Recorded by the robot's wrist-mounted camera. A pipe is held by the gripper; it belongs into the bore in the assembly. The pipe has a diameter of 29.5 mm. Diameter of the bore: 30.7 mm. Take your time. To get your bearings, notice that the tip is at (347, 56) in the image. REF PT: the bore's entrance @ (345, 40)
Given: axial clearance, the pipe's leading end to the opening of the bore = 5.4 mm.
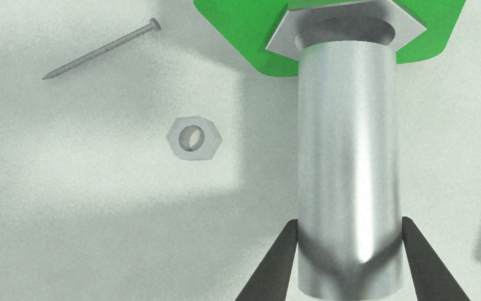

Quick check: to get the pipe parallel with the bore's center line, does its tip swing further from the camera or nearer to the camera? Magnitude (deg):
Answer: further, 5°
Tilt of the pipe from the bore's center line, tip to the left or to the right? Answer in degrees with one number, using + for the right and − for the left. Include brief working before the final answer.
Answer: Tip at (347, 56)
50 mm back along its center line: (350, 227)
If it were straight, that would be at (364, 228)
The difference has a component of 14.7 px to the left
At about 3.58 px/mm, that's 14.7 / 3.58 = 4.1 mm
Its back end leans asin(4.1 / 50) = 5° that way, so its tip points to the right
Final answer: 5
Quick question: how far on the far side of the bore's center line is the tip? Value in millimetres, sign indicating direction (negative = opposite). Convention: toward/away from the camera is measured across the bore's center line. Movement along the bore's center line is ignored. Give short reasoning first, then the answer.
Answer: Tip at (347, 56), bore at (345, 40)
Gap along the axis ≈ 5.4 mm
Pushed straight in, it lands at (345, 40)
Its miss has a component of 0.0 px further from the camera
Scale that way ≈ 1.35 px/mm
Offset = 0.0 / 1.35 = 0.0 mm
Final answer: 0.0
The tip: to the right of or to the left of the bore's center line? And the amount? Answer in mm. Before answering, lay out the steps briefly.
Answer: Tip at (347, 56), bore at (345, 40)
Gap along the axis ≈ 5.4 mm
Pushed straight in, it lands at (345, 40)
Its miss has a component of 0.0 px to the right
Scale that way ≈ 3.26 px/mm
Offset = 0.0 / 3.26 = 0.0 mm
Final answer: 0.0 mm
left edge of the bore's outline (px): (295, 45)
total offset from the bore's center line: 0.0 mm
